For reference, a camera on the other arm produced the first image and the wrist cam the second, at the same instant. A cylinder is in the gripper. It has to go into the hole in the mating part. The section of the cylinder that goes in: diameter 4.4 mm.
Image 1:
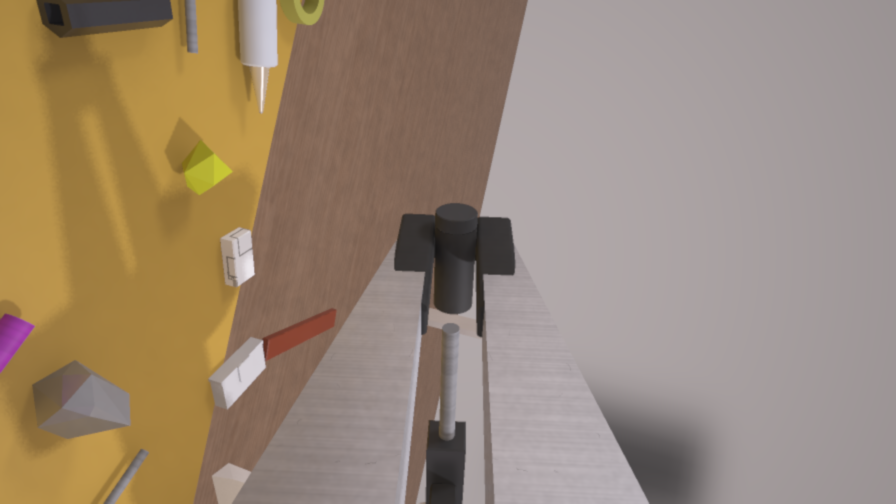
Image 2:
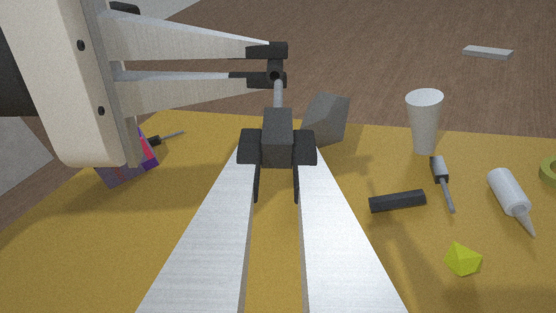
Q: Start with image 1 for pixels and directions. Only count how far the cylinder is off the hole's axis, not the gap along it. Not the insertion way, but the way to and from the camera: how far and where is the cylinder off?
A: 2 mm too far from the camera

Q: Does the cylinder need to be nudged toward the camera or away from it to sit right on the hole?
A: Toward it
